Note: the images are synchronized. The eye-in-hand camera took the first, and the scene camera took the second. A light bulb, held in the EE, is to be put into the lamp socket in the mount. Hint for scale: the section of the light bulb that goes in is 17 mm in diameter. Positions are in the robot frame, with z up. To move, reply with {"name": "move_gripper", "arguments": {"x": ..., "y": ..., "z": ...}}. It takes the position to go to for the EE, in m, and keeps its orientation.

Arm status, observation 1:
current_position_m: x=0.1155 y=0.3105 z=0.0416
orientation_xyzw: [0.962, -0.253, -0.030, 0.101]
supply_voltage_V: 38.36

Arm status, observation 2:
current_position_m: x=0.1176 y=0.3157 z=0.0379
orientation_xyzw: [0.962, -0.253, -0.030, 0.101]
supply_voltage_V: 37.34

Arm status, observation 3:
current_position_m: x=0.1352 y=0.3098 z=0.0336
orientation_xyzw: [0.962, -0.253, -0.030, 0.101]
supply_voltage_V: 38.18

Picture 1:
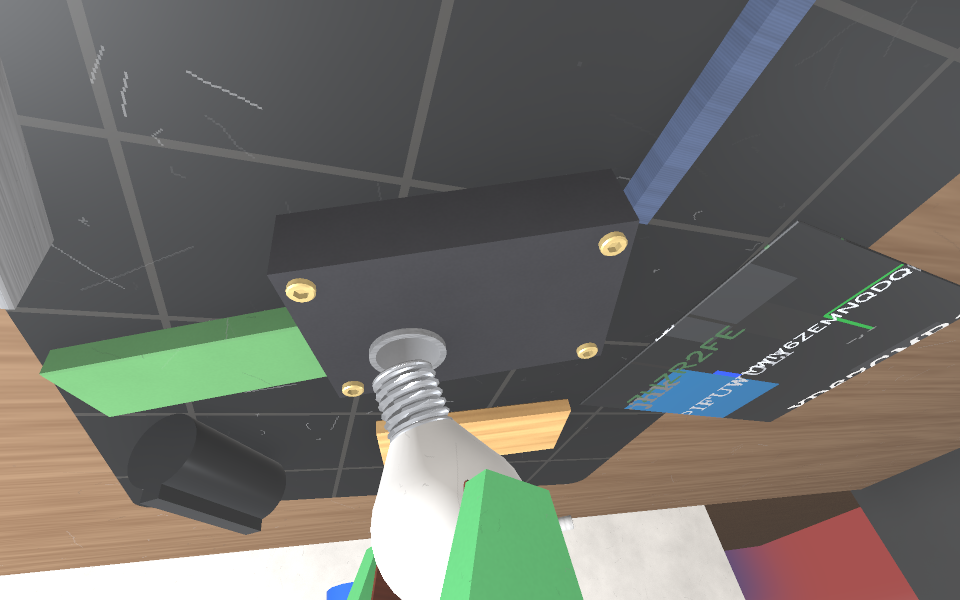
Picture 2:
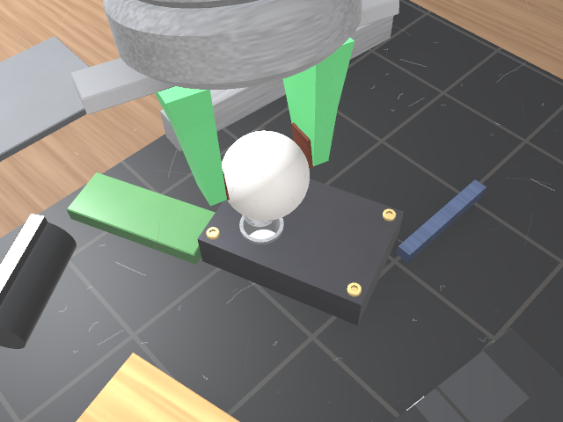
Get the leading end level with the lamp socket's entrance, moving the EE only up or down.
{"name": "move_gripper", "arguments": {"x": 0.1352, "y": 0.3098, "z": 0.0271}}

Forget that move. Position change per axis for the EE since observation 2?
x=0.0176 y=-0.0059 z=-0.0043
